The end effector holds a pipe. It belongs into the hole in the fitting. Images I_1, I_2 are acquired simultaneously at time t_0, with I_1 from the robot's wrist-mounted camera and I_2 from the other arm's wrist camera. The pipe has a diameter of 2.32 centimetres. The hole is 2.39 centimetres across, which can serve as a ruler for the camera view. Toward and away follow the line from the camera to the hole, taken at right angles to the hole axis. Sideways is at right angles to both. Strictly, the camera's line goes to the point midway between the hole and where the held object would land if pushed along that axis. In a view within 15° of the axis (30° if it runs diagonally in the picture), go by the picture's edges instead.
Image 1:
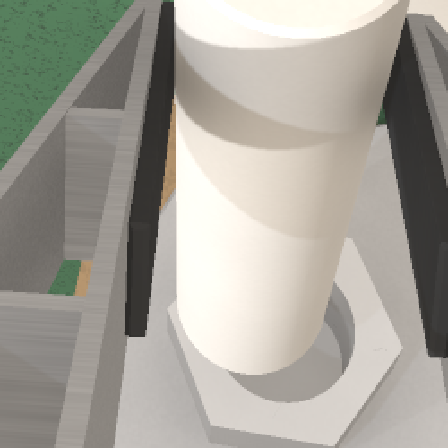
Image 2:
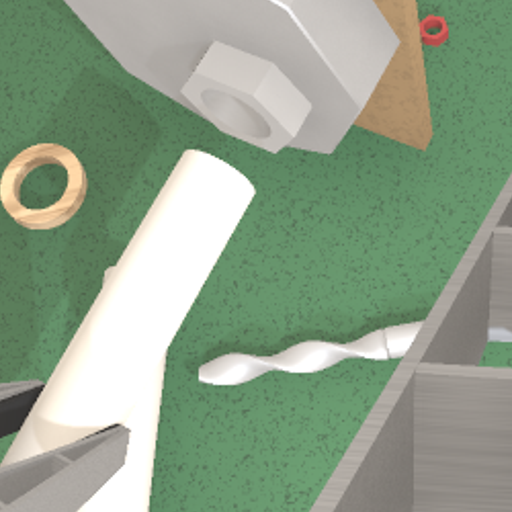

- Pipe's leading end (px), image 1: [251, 297]
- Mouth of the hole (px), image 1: [284, 328]
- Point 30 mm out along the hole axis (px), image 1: [297, 269]
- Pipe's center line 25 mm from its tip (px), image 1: [258, 241]
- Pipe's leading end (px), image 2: [219, 173]
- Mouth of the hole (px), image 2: [235, 114]
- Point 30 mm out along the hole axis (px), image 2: [184, 198]
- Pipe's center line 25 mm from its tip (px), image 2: [175, 247]
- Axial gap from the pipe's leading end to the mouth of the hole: 0.0199 m
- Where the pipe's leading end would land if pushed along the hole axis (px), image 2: [252, 118]
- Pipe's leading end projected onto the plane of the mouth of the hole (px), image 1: [245, 334]
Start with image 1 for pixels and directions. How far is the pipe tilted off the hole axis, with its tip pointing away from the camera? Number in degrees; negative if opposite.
0
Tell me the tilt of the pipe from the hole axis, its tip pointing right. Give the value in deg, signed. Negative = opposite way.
0
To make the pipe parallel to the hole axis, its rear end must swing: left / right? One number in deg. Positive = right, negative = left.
0
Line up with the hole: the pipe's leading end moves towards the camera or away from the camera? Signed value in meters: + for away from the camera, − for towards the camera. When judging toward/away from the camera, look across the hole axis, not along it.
0.0025
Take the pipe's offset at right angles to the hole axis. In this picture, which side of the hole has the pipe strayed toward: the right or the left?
It has strayed toward the left.
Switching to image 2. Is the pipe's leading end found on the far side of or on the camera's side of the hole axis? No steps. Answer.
Camera's side
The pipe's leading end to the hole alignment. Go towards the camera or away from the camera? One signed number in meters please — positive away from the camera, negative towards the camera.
0.0046
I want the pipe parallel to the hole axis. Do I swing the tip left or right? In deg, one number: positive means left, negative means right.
0
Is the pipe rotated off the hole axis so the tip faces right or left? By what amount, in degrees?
0 deg
